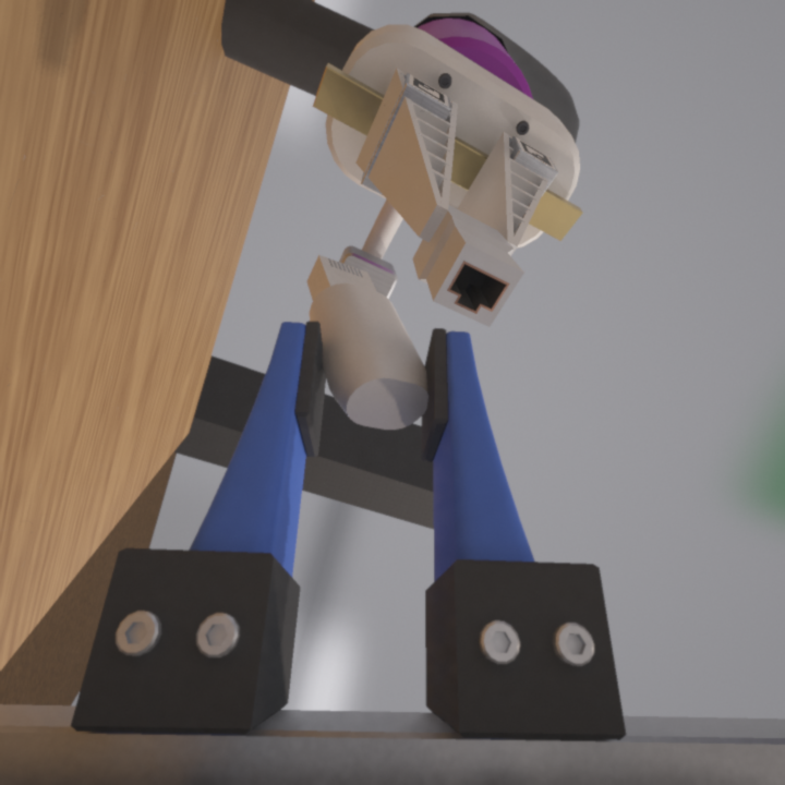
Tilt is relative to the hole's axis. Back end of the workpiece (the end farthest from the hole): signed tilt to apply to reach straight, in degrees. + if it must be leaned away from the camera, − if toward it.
-14°
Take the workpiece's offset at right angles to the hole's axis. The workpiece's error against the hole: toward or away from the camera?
Toward
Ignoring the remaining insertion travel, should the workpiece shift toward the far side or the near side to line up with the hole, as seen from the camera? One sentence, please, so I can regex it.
It should shift toward the far side.
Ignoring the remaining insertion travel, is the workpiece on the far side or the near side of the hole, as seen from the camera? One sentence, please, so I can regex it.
It is on the near side.
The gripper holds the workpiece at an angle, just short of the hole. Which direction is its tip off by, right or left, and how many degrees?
Left, 10 degrees
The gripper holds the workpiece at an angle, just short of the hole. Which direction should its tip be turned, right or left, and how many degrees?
Right, 10 degrees
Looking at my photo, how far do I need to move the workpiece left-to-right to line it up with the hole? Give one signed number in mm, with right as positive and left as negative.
+30.9 mm
